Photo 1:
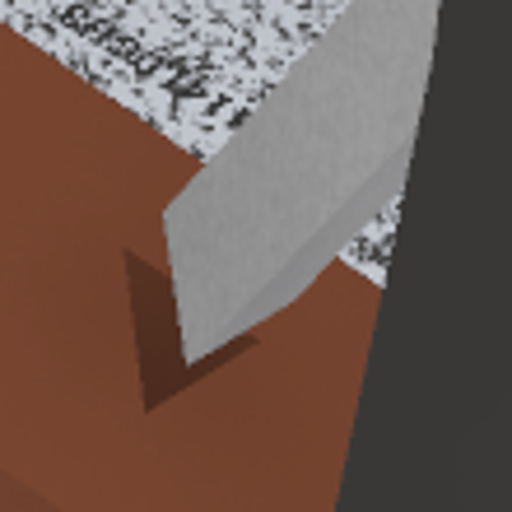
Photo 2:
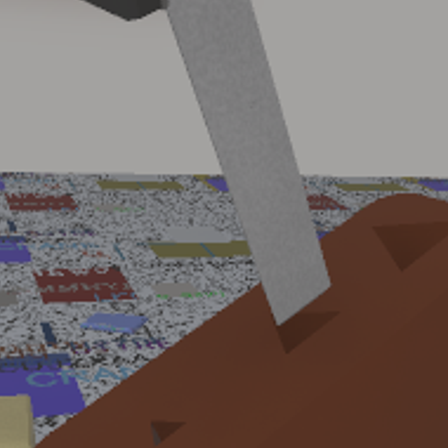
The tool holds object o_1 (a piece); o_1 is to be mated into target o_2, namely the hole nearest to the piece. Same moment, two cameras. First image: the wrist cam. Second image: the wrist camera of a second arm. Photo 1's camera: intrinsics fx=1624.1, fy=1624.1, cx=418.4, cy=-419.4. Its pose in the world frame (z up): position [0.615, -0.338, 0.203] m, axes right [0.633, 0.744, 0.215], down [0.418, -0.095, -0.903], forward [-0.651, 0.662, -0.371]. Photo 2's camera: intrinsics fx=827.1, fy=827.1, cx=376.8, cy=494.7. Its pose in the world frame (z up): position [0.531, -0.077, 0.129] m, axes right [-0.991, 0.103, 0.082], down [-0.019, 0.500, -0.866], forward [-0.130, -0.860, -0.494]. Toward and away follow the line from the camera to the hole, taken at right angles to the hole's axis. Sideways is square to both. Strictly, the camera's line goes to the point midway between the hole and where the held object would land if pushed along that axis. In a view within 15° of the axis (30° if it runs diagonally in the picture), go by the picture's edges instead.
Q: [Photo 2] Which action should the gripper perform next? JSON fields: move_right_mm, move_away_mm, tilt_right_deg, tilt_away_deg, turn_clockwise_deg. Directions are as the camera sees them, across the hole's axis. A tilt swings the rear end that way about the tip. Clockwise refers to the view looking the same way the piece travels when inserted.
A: {"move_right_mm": 0.0, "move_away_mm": 0.0, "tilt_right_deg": 0, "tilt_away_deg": 0, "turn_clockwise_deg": 0}
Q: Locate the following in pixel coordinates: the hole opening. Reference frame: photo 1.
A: (177, 331)
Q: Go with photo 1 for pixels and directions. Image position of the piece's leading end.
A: (209, 297)
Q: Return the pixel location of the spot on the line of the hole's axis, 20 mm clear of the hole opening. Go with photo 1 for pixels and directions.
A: (287, 214)
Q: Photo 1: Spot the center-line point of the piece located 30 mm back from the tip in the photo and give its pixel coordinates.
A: (383, 112)
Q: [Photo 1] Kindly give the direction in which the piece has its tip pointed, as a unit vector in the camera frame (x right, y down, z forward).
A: [-0.58, 0.73, 0.37]
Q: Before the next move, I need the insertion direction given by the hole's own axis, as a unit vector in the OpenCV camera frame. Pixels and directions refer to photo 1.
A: [-0.58, 0.73, 0.37]
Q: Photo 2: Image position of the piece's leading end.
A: (291, 303)
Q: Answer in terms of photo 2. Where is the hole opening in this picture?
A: (299, 326)
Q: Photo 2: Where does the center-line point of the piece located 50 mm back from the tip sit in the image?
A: (213, 62)
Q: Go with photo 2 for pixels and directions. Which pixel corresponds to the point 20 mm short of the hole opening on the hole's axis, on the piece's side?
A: (273, 246)
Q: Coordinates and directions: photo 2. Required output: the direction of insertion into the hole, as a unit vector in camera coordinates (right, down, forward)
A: [0.20, 0.67, 0.71]
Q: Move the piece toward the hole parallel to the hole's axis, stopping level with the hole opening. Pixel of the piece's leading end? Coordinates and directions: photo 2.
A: (299, 326)
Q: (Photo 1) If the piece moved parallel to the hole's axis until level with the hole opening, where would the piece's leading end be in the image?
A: (177, 331)
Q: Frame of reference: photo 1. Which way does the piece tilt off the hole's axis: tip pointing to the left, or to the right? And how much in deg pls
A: 0.0°
